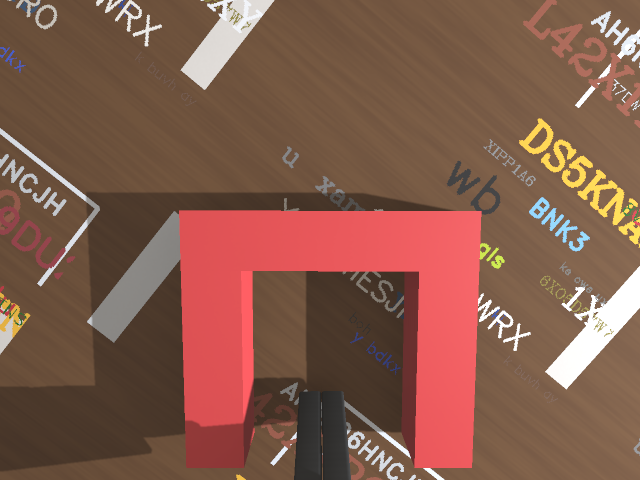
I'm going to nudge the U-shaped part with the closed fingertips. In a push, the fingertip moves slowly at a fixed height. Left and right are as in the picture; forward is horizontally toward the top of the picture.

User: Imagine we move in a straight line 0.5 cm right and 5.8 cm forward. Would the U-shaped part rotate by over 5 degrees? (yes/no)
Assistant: no

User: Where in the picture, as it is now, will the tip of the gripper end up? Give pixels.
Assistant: (338, 224)

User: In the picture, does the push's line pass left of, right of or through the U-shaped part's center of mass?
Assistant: Through it
